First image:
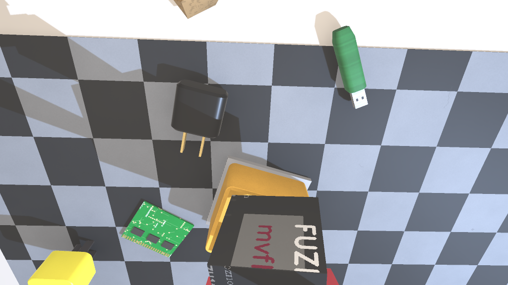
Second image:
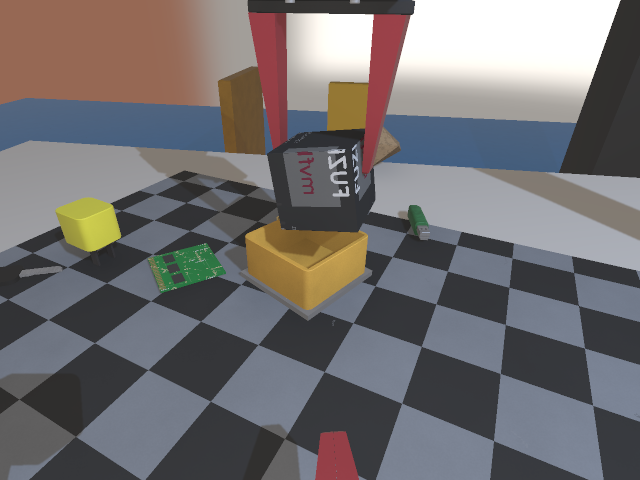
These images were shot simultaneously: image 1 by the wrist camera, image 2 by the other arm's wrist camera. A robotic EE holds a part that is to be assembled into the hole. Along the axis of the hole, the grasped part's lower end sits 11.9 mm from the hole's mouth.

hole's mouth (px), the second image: (306, 235)

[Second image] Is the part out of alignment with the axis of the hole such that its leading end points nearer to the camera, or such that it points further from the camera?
nearer

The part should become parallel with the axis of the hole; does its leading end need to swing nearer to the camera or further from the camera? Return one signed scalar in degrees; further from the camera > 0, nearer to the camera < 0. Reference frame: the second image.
3
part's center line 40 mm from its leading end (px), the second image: (323, 155)
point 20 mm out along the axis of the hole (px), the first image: (258, 254)
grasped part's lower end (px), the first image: (275, 228)

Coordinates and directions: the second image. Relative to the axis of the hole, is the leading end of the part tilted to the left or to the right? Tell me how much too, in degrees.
right, 9°

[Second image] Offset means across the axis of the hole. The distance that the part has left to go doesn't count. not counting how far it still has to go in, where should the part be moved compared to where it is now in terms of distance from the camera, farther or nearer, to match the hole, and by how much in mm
nearer, 8.3 mm

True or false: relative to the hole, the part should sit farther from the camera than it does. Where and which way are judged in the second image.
False

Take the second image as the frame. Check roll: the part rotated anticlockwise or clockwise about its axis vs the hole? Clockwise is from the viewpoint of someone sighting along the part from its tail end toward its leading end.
anticlockwise

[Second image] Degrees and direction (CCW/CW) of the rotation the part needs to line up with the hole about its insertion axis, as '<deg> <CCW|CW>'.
23 CW
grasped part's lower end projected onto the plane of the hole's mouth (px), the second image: (330, 229)
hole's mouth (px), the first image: (257, 231)

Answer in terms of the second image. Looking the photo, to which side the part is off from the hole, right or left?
Right

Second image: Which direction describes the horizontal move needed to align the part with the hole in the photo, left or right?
Left
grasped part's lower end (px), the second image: (330, 214)
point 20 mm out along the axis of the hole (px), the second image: (307, 208)
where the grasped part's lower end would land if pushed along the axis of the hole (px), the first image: (274, 215)
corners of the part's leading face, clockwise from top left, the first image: (232, 194), (318, 196), (316, 259), (240, 254)
